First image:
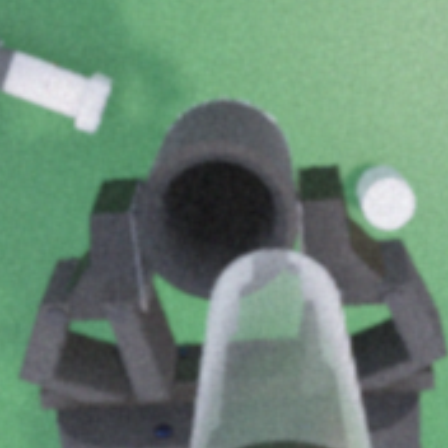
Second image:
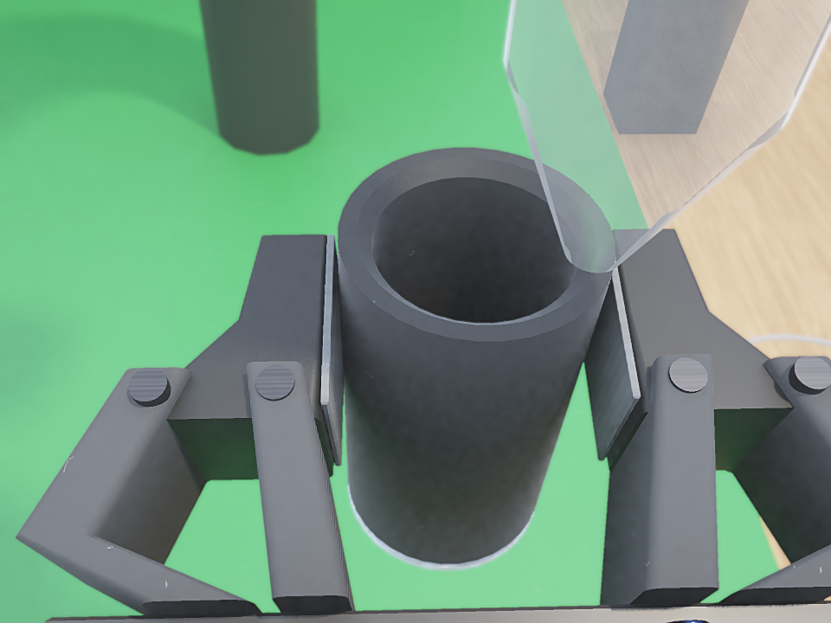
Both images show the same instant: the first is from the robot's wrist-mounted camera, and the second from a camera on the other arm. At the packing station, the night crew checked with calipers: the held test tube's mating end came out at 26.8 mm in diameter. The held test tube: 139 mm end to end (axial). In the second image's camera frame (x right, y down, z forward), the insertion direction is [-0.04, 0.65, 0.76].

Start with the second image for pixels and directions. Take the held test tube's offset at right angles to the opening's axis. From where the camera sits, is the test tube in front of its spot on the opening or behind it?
in front
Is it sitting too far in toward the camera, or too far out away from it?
Too far in toward the camera
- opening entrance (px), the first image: (217, 222)
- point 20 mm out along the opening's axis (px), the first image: (214, 245)
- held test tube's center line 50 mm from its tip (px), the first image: (276, 356)
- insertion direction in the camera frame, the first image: [0.01, -0.33, 0.94]
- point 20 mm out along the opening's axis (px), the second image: (493, 106)
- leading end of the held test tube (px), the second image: (592, 252)
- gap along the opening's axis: 8.6 mm
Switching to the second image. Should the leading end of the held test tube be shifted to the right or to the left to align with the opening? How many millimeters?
left, 14.5 mm
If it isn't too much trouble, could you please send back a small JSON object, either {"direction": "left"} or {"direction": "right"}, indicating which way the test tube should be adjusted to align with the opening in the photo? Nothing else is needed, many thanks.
{"direction": "left"}
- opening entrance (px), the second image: (476, 233)
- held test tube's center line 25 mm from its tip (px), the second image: (648, 60)
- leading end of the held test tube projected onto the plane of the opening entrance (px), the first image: (273, 269)
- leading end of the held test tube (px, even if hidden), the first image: (273, 280)
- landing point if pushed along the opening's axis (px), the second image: (578, 301)
